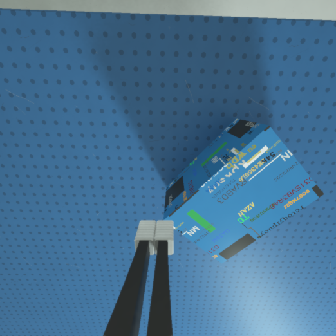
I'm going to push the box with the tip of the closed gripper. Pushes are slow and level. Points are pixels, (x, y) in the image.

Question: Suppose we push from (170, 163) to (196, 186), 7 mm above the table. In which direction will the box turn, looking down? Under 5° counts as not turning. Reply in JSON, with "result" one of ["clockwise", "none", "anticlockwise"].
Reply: {"result": "anticlockwise"}
